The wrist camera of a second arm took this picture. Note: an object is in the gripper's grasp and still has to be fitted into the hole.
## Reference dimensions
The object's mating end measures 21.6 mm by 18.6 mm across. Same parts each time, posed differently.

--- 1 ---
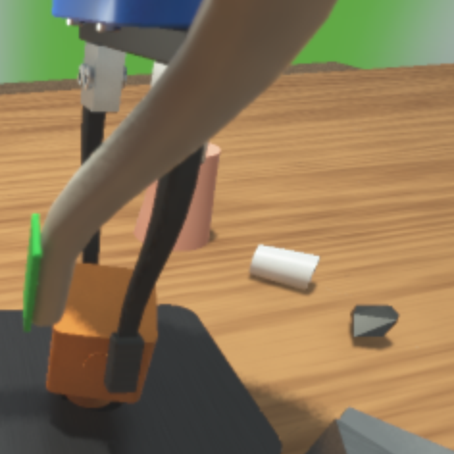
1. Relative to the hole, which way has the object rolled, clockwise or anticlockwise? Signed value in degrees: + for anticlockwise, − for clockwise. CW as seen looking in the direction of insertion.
-14.6

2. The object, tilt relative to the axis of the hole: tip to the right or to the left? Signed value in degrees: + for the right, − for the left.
-1.8

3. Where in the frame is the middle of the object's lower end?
[89, 390]

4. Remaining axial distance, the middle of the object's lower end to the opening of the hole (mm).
1 mm

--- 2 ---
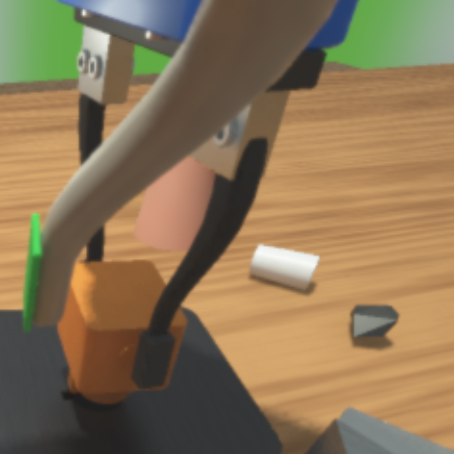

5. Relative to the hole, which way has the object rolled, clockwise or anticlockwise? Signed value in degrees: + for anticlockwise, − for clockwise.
1.5

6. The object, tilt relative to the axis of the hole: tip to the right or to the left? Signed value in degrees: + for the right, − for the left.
-1.1

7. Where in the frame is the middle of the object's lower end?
[103, 386]

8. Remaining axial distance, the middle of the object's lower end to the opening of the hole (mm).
2 mm

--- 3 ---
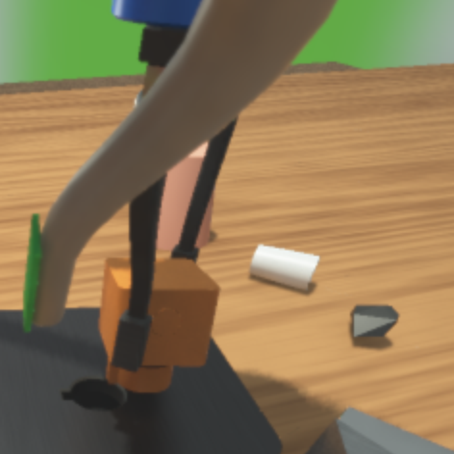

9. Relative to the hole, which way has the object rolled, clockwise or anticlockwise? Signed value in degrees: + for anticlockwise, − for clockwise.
-7.6

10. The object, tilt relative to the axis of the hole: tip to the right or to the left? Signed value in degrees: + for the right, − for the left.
3.7

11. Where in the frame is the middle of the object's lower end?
[142, 381]

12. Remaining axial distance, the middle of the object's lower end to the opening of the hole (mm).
4 mm
